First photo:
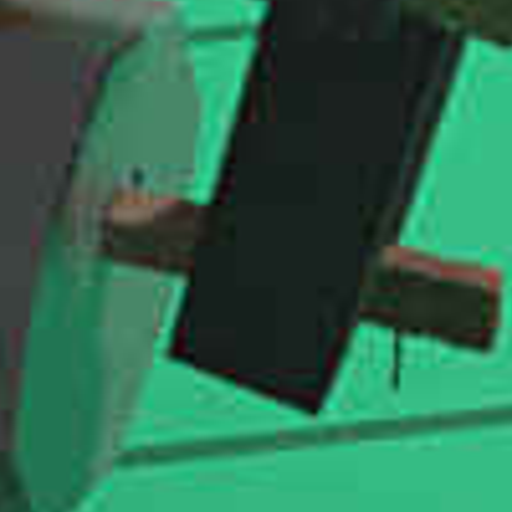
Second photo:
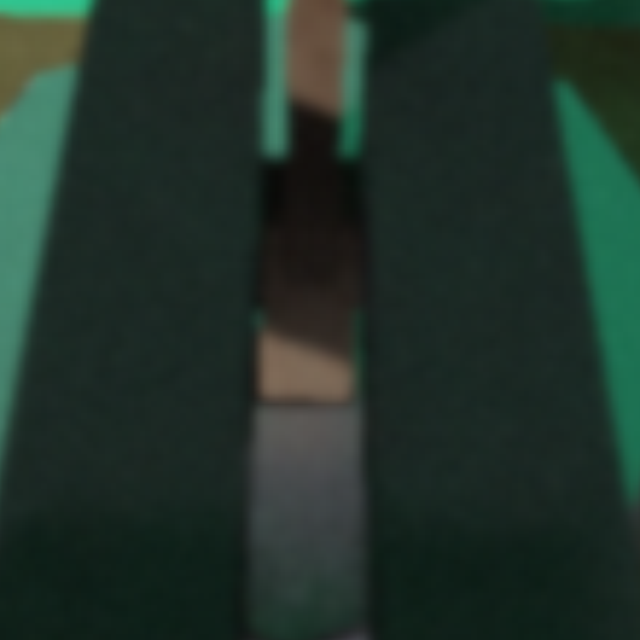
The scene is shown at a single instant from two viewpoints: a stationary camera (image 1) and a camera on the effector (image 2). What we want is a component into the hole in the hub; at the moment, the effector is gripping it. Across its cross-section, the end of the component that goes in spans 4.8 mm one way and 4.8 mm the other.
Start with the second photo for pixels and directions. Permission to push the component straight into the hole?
Yes. It's lined up and straight, so slide it straight in.
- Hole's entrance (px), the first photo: x=113, y=220
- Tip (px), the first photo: x=114, y=222
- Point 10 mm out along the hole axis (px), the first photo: x=226, y=247
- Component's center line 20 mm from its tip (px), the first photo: x=343, y=276
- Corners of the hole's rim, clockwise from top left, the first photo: x=123, y=176, x=123, y=224, x=102, y=264, x=101, y=216
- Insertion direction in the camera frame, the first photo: [-0.94, -0.24, 0.23]
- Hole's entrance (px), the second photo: x=304, y=367
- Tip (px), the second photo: x=307, y=365
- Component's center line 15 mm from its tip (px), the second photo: x=312, y=164
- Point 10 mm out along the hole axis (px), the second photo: x=307, y=237
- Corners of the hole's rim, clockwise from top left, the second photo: x=255, y=327, x=354, y=329, x=354, y=408, x=252, y=406
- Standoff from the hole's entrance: 0 mm
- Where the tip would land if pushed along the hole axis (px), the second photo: x=307, y=367
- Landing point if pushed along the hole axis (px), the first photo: x=112, y=221
